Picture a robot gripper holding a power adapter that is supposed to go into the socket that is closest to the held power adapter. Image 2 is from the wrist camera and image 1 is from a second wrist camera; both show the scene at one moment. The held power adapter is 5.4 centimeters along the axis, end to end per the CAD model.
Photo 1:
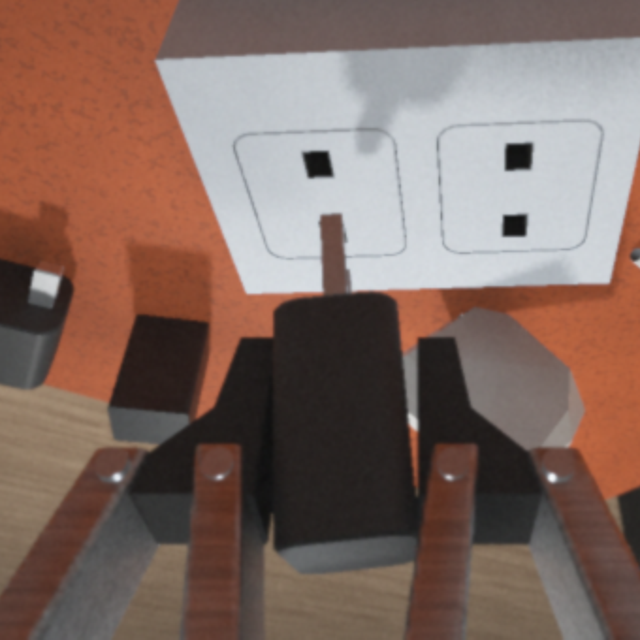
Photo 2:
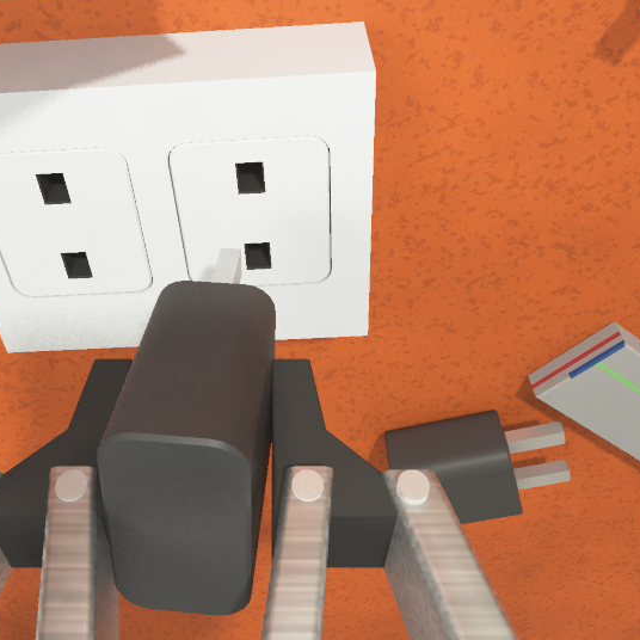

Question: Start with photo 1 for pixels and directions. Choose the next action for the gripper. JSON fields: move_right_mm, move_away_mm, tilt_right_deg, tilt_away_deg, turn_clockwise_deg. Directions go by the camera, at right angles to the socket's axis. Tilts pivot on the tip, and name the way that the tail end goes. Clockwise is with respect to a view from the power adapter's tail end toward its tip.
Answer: {"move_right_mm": -3.3, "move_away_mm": 7.8, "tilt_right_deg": -8, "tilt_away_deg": -9, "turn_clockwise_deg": -4}
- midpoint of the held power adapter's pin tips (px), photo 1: (336, 249)
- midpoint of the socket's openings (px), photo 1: (326, 199)
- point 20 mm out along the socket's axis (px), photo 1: (317, 274)
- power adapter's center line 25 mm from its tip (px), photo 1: (343, 374)
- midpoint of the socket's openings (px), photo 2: (254, 218)
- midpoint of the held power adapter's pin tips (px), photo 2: (232, 306)
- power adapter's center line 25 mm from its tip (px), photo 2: (211, 390)
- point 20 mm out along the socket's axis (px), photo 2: (253, 283)
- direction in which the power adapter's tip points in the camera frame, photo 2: [0.10, -0.48, 0.87]
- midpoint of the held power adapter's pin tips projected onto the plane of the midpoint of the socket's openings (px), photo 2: (235, 243)
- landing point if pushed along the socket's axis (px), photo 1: (344, 177)

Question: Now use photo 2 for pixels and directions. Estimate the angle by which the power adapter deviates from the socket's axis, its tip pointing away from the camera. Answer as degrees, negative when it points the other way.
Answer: +9.9
